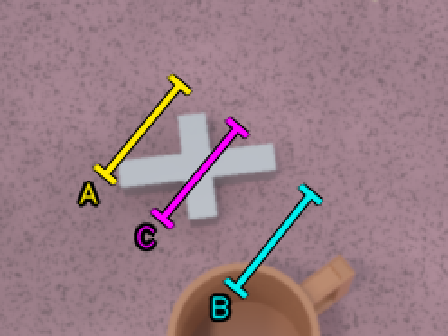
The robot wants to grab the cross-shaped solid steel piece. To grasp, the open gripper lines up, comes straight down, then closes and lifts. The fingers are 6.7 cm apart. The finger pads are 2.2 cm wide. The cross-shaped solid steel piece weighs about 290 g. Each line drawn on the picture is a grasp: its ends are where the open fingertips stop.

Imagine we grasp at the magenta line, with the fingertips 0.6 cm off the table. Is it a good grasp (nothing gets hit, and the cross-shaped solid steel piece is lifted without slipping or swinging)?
Yes
